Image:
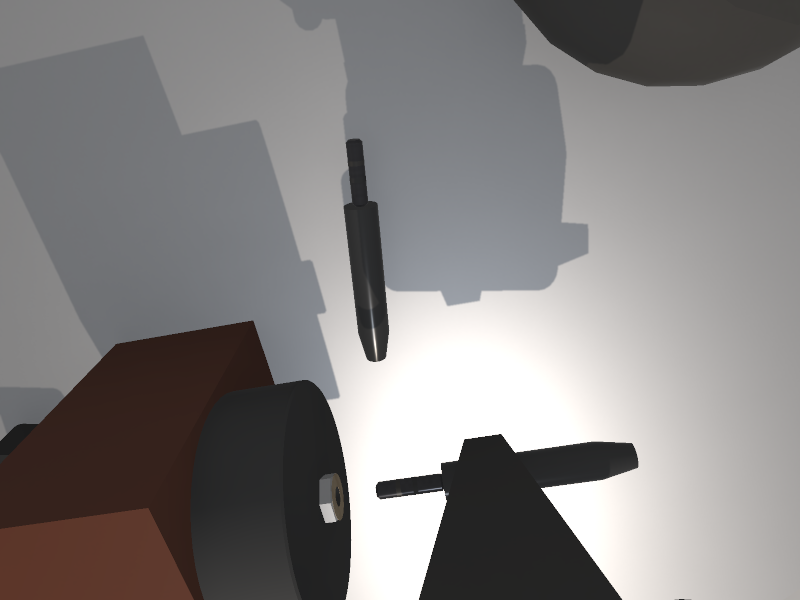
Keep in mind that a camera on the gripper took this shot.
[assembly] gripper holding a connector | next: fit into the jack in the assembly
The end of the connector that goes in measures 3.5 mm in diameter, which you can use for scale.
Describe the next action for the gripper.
It's lined up and straight, so slide it straight in.

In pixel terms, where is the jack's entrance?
[337, 496]

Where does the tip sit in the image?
[377, 490]

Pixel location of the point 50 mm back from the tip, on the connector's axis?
[623, 456]

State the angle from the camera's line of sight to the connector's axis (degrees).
80°

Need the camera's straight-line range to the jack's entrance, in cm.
12.7 cm

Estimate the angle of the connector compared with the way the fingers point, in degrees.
90°

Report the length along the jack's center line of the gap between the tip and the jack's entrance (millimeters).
8.4 mm

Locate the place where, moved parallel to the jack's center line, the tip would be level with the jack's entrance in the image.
[337, 496]

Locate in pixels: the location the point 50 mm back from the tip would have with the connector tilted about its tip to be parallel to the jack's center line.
[623, 456]

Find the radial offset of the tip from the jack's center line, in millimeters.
0.1 mm

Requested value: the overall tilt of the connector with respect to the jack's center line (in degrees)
0°
